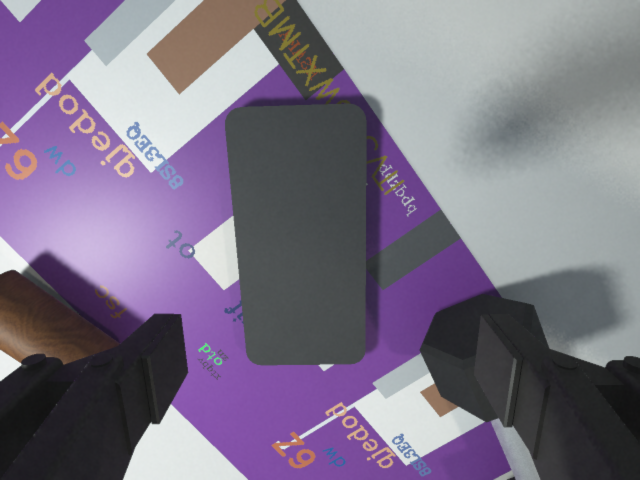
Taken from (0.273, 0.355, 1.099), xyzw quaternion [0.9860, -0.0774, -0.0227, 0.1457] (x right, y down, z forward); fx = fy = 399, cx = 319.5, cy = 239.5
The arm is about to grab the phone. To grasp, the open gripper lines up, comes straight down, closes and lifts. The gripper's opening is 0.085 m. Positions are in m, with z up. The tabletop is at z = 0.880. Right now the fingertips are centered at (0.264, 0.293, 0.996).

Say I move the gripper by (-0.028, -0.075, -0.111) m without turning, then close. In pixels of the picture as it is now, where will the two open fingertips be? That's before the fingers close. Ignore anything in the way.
(235, 358) and (373, 359)

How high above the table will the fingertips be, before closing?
0.005 m

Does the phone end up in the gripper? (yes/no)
yes
